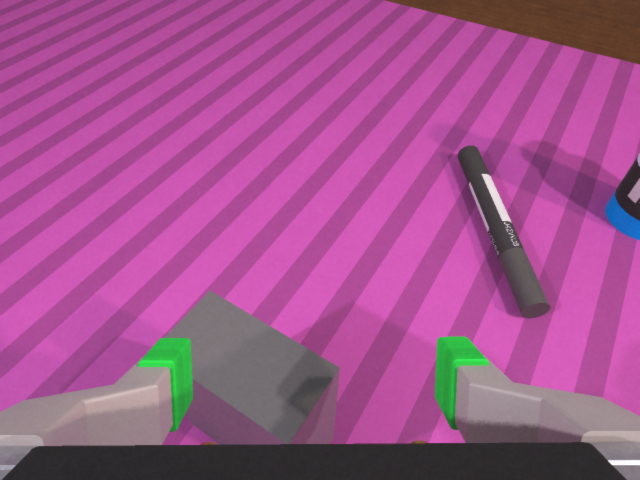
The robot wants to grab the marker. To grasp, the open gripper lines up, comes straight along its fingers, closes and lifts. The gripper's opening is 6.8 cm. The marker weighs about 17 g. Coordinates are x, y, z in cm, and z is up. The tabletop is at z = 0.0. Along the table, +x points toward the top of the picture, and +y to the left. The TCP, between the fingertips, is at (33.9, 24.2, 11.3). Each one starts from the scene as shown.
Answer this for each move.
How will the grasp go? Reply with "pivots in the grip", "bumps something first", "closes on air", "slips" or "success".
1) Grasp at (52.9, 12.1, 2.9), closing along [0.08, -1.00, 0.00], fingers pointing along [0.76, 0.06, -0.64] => closes on air
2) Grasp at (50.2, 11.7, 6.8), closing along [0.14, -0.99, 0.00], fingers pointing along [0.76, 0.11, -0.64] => closes on air
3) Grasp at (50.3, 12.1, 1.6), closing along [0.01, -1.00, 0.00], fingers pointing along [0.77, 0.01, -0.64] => success
